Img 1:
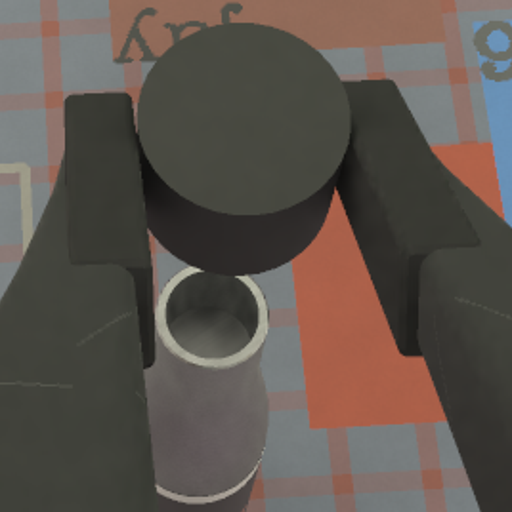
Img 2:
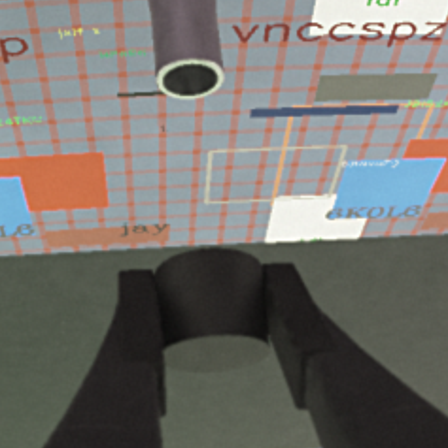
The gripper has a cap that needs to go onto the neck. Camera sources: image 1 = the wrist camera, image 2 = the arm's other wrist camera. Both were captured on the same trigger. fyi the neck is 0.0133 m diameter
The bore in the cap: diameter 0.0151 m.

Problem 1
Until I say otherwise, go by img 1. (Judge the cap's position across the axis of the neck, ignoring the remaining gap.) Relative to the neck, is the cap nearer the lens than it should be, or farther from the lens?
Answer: Nearer
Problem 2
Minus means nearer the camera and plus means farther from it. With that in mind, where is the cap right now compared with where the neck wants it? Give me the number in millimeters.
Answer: -0.8 mm
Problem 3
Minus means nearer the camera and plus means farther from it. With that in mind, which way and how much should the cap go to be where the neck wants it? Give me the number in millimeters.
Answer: +0.8 mm
